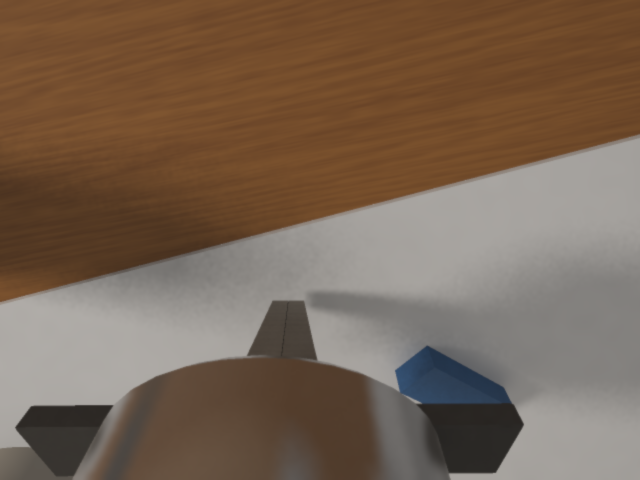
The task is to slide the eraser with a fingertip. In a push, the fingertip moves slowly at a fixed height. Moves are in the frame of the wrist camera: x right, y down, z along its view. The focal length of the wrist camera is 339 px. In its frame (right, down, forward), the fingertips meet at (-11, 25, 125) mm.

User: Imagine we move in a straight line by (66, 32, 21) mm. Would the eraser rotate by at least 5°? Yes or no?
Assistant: Yes

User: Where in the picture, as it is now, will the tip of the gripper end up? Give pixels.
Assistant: (446, 372)

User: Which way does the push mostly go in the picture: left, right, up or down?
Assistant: right

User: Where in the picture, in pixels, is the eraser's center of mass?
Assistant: (454, 389)

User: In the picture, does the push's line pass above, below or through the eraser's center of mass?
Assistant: Above it

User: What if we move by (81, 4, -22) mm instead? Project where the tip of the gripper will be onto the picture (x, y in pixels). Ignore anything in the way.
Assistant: (549, 336)

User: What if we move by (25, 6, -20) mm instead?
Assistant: (363, 339)
